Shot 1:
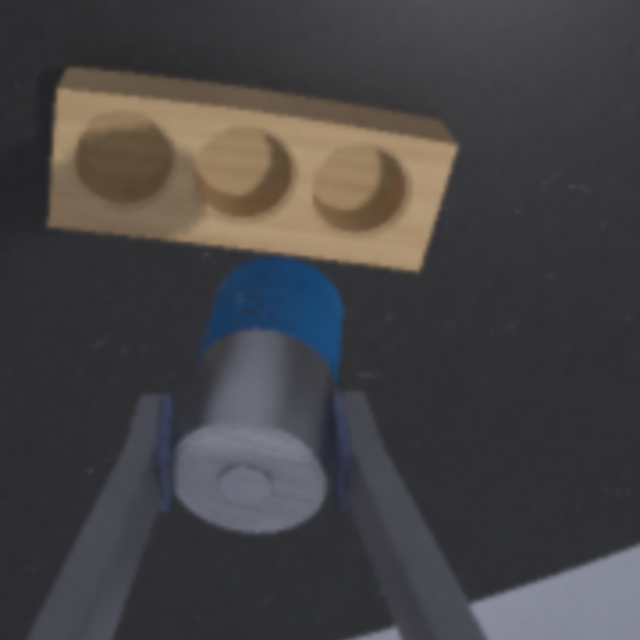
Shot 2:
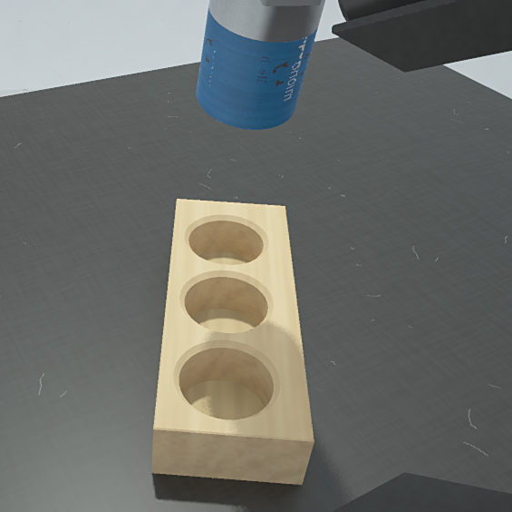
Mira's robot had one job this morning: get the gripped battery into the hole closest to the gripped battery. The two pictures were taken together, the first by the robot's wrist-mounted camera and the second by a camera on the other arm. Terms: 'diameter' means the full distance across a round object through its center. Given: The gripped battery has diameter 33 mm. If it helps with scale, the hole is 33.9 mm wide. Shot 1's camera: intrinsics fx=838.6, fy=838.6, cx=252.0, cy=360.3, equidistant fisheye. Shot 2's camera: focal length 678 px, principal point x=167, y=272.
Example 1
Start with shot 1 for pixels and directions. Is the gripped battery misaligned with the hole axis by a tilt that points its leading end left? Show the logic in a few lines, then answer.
Leading end at x=279, y=309
50 mm back along its center line: x=253, y=444
If it were straight, that would be at x=297, y=440
The difference has a component of 44.5 px left
At about 4.69 px/mm, that's 44.5 / 4.69 = 9.5 mm
Its back end leans asin(9.5 / 50) = 11° that way, so its leading end points right
=> No
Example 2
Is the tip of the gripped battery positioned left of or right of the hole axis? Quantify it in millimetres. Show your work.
Leading end at x=279, y=309, hole at x=243, y=176
Gap along the axis ≈ 83.7 mm
Pushed straight in, it lands at x=259, y=175
Its miss has a component of 16.1 px right
Scale that way ≈ 2.91 px/mm
Offset = 16.1 / 2.91 = 5.5 mm
=> Right, 5.5 mm
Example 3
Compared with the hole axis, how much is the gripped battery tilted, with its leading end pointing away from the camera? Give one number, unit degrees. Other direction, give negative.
-1
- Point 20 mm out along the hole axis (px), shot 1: x=246, y=202
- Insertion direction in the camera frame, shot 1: [-0.05, -0.60, 0.80]
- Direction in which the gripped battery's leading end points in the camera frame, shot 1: [0.13, -0.63, 0.77]
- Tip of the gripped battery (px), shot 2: x=245, y=99
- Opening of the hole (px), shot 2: x=226, y=300
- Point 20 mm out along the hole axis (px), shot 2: x=231, y=260
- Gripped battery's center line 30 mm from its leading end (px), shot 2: x=263, y=14
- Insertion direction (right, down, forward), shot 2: [-0.04, 0.77, 0.63]
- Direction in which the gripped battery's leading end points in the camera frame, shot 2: [-0.09, 0.64, 0.76]
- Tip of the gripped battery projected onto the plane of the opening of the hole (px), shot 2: x=223, y=291
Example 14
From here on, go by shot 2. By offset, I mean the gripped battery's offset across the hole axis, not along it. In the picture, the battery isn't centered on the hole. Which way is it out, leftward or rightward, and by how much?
Leftward, 1.8 mm
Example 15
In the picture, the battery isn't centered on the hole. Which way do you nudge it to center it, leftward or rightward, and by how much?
Rightward, 1.8 mm
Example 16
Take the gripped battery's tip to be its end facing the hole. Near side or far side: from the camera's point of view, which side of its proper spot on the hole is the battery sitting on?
Far side
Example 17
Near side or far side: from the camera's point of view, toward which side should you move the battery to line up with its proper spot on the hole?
Near side
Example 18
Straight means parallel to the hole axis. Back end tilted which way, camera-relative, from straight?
Toward the camera.
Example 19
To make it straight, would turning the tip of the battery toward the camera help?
Yes
